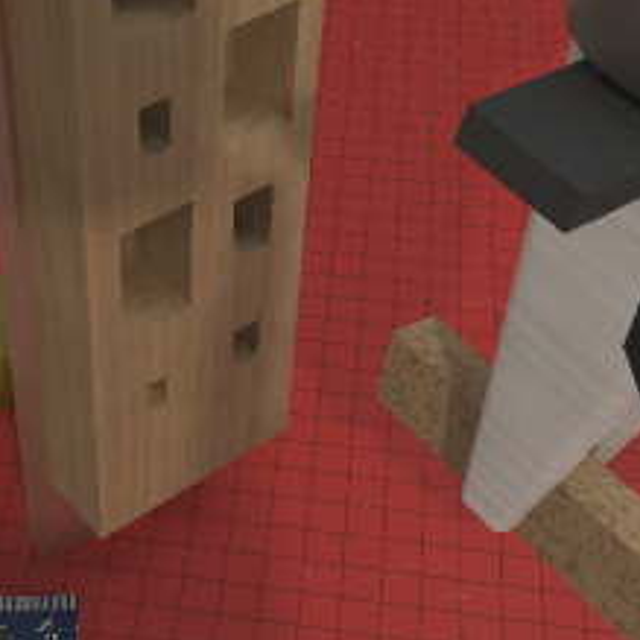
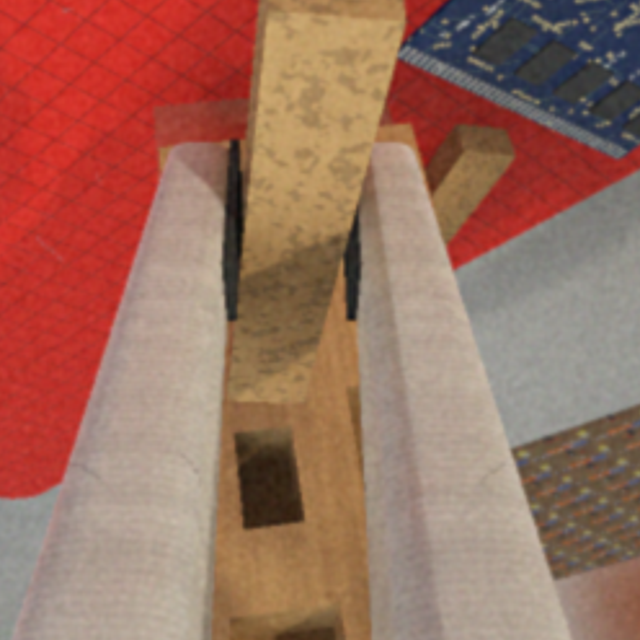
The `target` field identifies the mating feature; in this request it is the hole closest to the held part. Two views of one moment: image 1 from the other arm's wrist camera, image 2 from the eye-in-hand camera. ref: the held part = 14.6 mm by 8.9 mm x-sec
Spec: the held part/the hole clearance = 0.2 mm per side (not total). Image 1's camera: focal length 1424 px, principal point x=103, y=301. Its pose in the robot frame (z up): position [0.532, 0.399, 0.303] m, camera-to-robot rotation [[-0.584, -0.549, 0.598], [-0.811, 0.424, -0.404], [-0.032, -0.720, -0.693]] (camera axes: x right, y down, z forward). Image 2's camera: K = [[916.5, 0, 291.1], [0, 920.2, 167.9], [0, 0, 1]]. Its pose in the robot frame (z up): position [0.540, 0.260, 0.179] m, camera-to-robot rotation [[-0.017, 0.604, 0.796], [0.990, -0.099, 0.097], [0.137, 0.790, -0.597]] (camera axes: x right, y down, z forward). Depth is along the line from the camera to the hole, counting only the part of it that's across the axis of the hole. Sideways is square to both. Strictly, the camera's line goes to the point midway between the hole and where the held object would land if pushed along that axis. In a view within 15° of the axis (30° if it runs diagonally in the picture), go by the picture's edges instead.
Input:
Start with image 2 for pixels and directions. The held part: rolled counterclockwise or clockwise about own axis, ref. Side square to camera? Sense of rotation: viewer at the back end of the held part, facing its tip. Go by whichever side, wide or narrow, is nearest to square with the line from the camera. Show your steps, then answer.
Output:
Across its tip, its midline runs from x=229, y=342 to x=302, y=346
Square to the camera, that would run from x=229, y=338 to x=302, y=350
So it's rolled about 8° counterclockwise
Final answer: counterclockwise
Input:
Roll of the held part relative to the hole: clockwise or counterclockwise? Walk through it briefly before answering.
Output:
Across its tip, its midline runs from x=229, y=342 to x=302, y=346
Matched to the hole, that would run from x=229, y=347 to x=302, y=341
So it's rolled about 8° clockwise
Final answer: clockwise
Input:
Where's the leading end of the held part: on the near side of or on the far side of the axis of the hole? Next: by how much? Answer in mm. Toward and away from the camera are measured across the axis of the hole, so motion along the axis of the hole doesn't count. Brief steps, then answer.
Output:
Image 2: tip at x=266, y=344, hole at x=268, y=476
Image 1: tip at x=404, y=355, hole at x=252, y=222
Let g be the gap along the axis, d the offset away from image 2's camera, and s the offset to the right in image 2
s ≈ -0.1 mm
In image 2 it looks 14.9 mm out along the axis: 0.32 g + 0.95 d = 14.9
In image 1 it looks 33.8 mm out along the axis: 0.83 g + 0.4 d - 0.39 s = 33.8
Solving: g = 39.5 mm, d = 2.4 mm
Final answer: far side, 2.4 mm
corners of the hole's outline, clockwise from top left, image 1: x=234, y=201, x=273, y=181, x=269, y=243, x=231, y=263
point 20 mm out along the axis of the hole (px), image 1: x=326, y=281
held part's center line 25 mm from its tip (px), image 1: x=508, y=452
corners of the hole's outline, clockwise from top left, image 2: x=233, y=432, x=291, y=425, x=305, y=521, x=243, y=530
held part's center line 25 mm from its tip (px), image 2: x=285, y=228
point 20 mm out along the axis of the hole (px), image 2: x=267, y=426
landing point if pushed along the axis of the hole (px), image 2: x=267, y=460
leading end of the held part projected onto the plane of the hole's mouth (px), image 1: x=251, y=232
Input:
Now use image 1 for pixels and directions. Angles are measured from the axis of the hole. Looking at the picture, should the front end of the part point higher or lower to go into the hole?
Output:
lower
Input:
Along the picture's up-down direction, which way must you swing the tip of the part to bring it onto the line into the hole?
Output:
Downward
